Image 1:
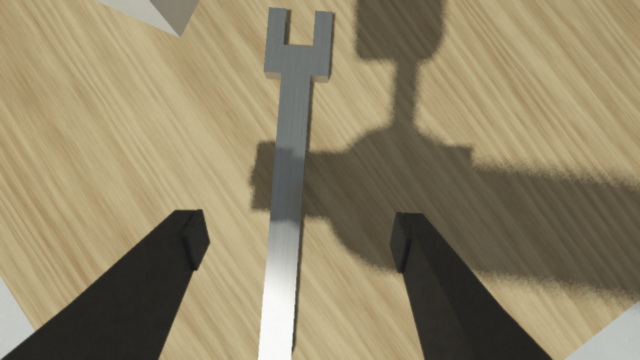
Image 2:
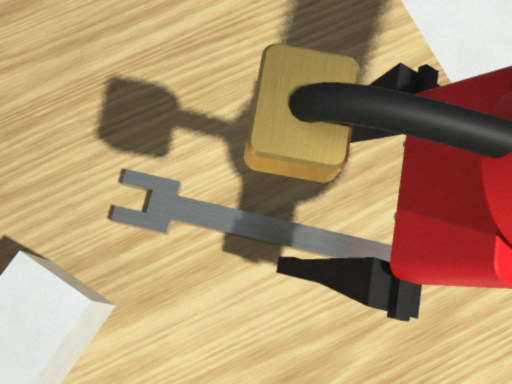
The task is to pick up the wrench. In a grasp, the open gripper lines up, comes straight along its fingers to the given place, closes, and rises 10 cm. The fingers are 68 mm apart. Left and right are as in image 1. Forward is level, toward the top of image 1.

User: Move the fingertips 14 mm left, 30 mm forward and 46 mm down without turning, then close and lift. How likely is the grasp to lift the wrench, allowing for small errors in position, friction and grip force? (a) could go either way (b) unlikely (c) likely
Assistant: b

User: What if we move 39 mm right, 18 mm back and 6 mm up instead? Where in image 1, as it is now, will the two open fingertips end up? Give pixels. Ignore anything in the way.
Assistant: [313, 280] and [509, 282]

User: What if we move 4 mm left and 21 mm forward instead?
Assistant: [197, 169] and [380, 172]

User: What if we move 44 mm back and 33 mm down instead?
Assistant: [231, 313] and [375, 315]

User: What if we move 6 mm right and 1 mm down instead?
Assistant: [223, 225] and [406, 228]

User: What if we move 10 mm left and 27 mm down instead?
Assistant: [206, 220] and [354, 222]

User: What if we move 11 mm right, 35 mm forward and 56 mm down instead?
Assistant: [265, 154] and [384, 156]
